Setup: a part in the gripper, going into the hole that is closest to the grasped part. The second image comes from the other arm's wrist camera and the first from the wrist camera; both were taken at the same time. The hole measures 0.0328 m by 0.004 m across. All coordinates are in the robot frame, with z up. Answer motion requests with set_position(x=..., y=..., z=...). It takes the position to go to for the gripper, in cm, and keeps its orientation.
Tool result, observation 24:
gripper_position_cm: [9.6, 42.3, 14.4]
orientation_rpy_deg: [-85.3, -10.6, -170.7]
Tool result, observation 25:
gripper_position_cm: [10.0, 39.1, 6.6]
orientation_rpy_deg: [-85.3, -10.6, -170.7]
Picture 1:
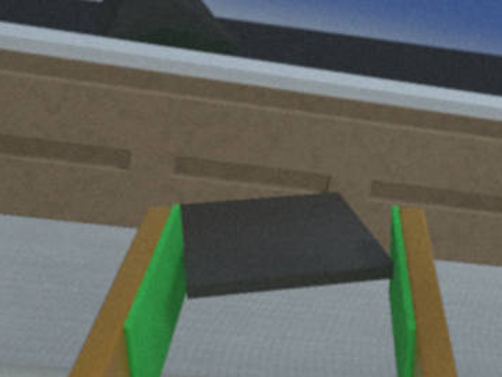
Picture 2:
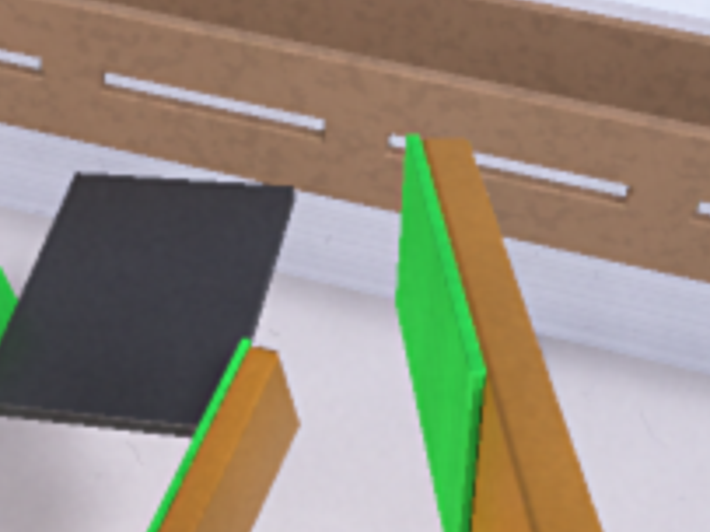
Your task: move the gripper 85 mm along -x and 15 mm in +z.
set_position(x=1.5, y=39.1, z=8.1)
